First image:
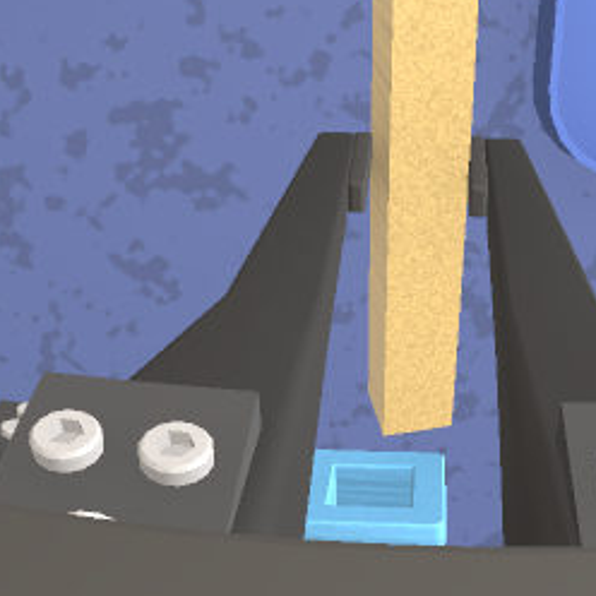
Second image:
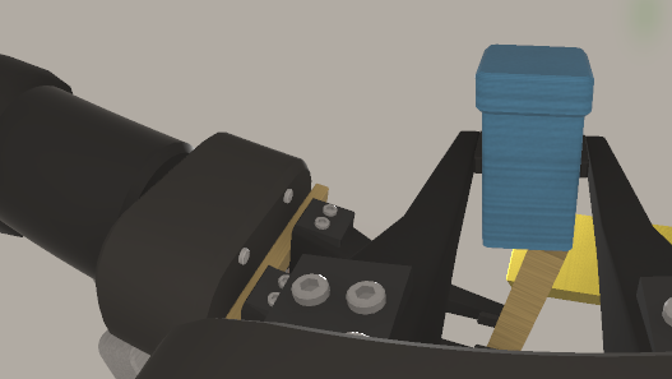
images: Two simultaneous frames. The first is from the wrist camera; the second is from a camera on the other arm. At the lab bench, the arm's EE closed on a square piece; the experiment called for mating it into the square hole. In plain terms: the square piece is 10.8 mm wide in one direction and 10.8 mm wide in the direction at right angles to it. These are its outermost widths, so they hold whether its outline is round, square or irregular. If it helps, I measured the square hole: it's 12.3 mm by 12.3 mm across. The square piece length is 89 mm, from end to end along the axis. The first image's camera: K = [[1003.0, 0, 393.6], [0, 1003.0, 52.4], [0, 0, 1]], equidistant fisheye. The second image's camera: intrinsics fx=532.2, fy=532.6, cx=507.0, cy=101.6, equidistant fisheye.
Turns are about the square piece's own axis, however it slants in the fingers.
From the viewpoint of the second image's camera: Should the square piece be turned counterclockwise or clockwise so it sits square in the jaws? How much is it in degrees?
16.0° counterclockwise

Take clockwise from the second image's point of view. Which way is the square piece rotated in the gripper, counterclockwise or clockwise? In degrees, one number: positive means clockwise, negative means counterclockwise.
16.0

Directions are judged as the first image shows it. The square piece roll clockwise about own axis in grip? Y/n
No
